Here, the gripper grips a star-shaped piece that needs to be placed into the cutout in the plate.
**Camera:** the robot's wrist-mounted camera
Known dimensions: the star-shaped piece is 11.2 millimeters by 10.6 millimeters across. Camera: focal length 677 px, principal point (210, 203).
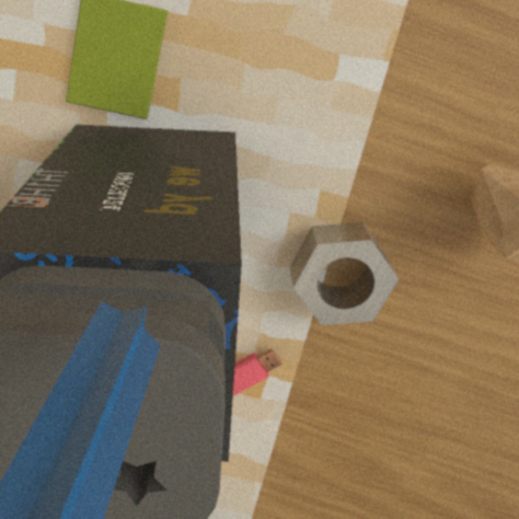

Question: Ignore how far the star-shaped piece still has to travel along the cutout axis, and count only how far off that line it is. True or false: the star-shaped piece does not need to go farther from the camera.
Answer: False
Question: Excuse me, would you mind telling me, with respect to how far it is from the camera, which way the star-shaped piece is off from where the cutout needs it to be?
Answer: Too near the camera
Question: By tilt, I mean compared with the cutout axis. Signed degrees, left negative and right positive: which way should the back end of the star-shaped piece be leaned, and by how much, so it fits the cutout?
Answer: +5°
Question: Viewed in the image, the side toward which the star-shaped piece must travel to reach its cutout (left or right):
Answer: Right
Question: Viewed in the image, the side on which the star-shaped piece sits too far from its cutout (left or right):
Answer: Left
